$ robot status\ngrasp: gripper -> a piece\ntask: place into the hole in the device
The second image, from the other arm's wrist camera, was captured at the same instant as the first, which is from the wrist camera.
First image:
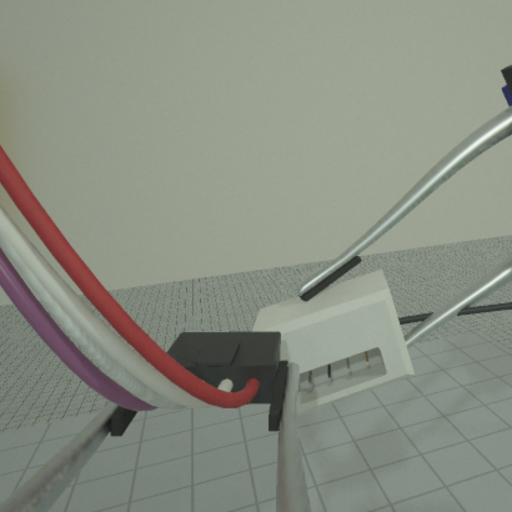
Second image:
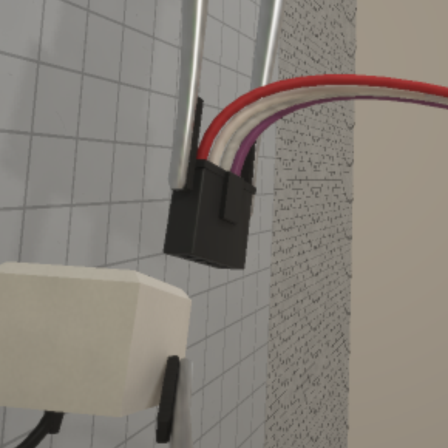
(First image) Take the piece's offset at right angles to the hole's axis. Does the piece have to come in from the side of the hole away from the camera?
No
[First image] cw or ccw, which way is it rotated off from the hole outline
cw
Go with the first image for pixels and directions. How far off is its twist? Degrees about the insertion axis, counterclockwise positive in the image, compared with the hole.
-19
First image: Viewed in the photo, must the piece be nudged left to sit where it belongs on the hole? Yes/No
No
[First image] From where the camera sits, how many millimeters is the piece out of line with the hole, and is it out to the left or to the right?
32 mm, to the left
